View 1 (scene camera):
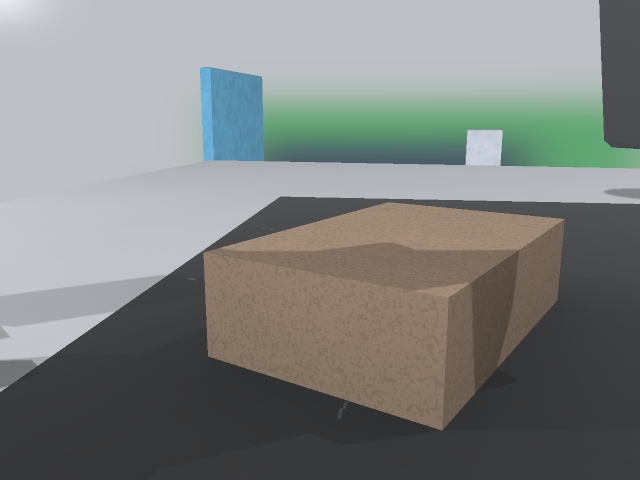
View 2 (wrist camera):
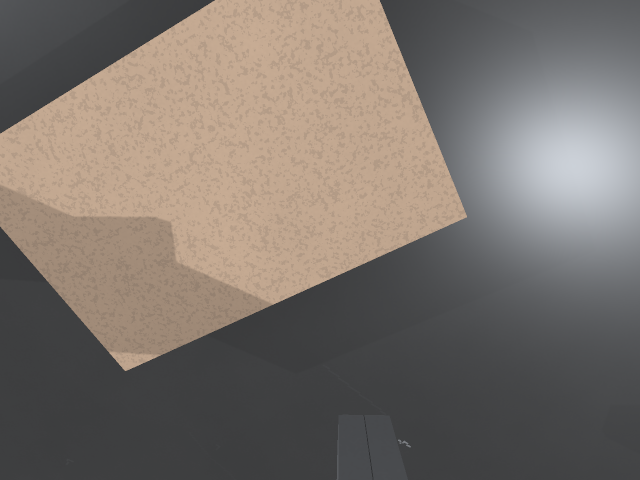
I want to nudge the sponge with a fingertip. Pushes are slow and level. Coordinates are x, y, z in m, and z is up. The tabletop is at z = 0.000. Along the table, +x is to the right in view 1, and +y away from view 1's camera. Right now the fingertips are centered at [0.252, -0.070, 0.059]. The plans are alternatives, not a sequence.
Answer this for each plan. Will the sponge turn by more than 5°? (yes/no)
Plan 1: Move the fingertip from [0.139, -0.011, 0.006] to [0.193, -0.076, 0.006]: yes
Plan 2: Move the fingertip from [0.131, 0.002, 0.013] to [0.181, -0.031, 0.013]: no
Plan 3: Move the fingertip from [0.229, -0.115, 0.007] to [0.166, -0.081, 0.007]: yes
